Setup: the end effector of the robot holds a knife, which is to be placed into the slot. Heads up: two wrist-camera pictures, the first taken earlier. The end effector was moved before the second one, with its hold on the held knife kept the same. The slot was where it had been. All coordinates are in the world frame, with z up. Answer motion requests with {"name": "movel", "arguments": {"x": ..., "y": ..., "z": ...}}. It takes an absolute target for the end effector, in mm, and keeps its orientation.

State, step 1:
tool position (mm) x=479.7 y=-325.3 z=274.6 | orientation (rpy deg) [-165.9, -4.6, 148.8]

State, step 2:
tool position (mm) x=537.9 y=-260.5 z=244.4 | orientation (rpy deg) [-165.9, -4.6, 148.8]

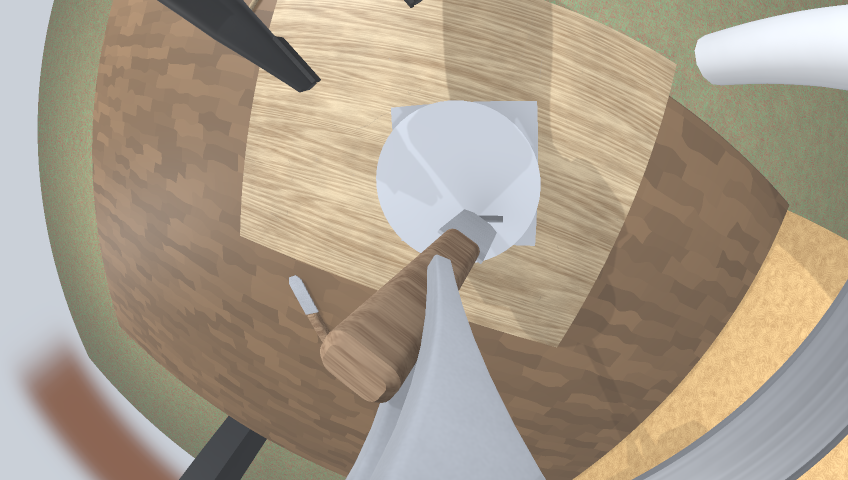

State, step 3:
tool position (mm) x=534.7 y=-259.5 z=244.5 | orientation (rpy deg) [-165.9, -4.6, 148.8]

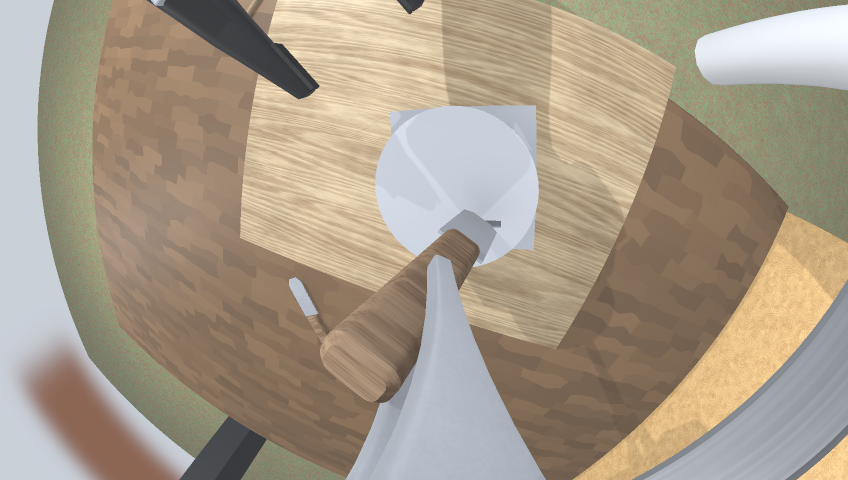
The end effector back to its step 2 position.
{"name": "movel", "arguments": {"x": 537.9, "y": -260.5, "z": 244.4}}
